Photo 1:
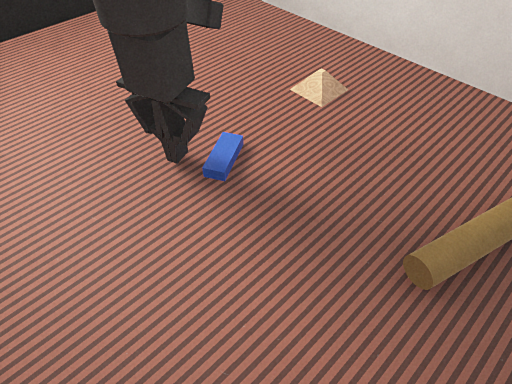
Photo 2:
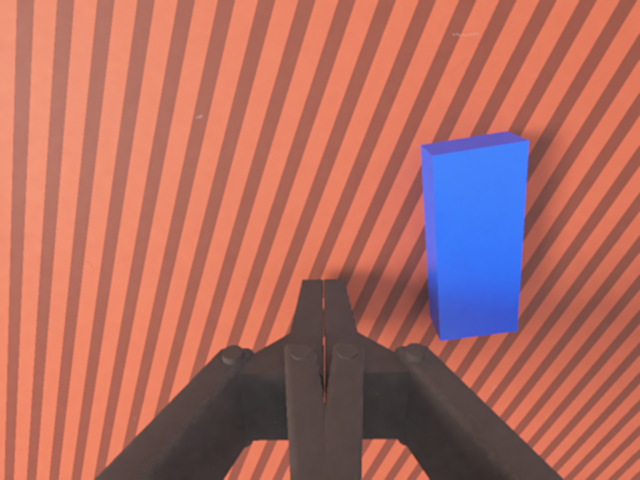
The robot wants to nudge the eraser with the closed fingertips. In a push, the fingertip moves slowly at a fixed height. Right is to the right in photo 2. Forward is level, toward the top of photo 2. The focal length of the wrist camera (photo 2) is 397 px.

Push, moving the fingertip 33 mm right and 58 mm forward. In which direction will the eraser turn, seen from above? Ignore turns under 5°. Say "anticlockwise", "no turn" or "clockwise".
clockwise

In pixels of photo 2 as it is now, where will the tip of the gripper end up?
[455, 117]

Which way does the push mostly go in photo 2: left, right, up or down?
up

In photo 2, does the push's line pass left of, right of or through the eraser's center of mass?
Left of it
